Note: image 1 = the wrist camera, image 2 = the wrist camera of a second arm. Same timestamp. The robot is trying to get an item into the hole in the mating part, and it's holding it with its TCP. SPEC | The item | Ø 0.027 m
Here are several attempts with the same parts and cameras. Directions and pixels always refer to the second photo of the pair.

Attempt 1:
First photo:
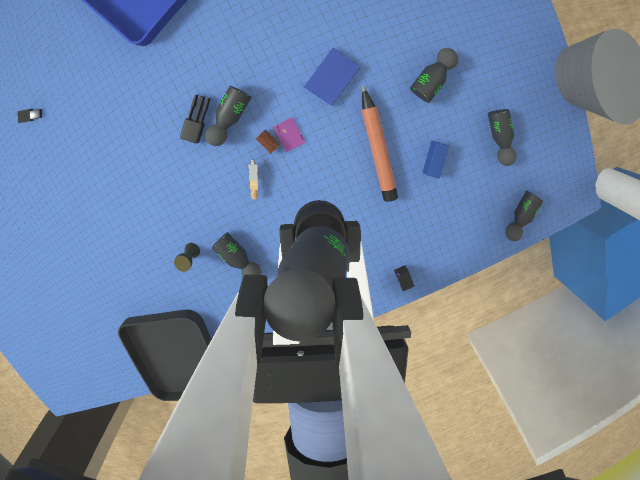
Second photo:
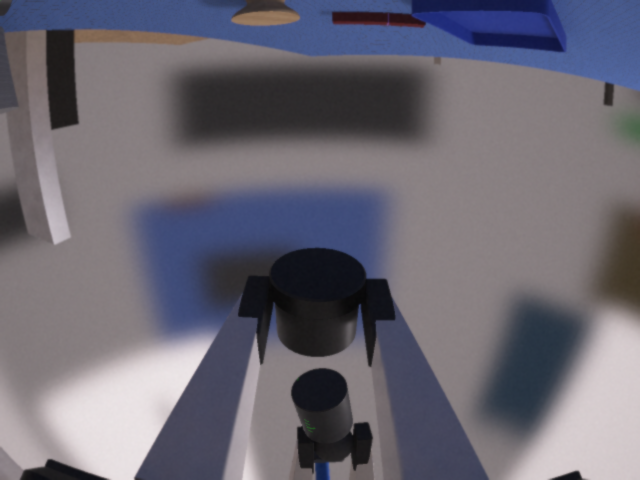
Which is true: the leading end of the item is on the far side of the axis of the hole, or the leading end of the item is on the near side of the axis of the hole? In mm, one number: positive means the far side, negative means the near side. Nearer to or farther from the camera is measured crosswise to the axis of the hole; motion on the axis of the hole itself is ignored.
+3.9

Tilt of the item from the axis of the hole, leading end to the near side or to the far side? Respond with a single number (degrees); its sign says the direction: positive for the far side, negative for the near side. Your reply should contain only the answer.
-1
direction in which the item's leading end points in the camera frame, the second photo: [-0.15, -0.87, -0.47]
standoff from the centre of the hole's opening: 42.0 mm

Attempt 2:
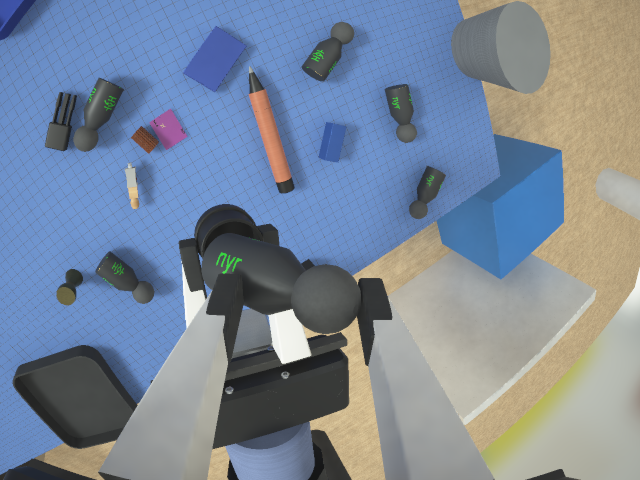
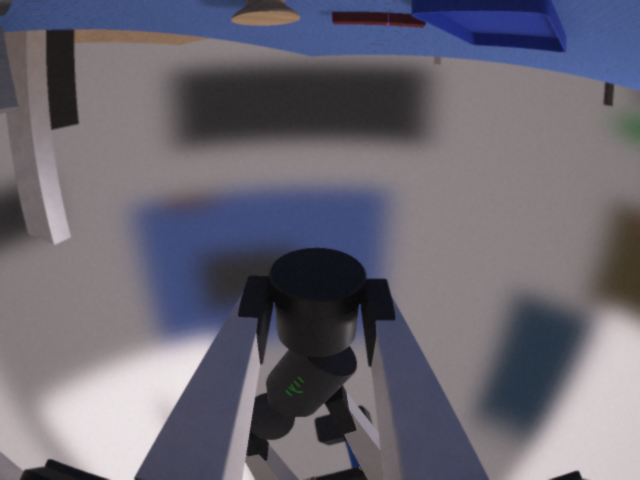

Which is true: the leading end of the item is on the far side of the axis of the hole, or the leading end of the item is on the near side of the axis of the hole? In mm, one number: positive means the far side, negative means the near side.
-1.3

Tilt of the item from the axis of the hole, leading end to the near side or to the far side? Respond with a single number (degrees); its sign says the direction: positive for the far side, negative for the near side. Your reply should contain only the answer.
+3
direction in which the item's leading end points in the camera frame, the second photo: [0.52, -0.77, -0.37]
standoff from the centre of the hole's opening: 10.0 mm
